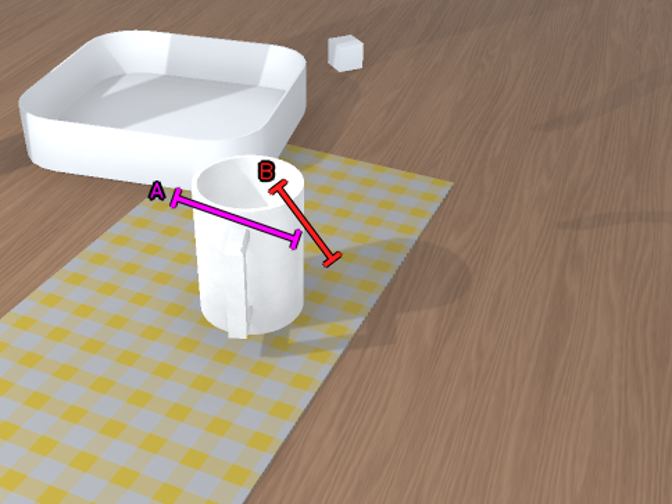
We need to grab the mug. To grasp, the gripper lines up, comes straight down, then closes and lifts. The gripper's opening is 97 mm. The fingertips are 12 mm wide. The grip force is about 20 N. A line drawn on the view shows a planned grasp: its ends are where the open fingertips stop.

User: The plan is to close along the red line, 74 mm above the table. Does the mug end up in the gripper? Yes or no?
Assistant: No
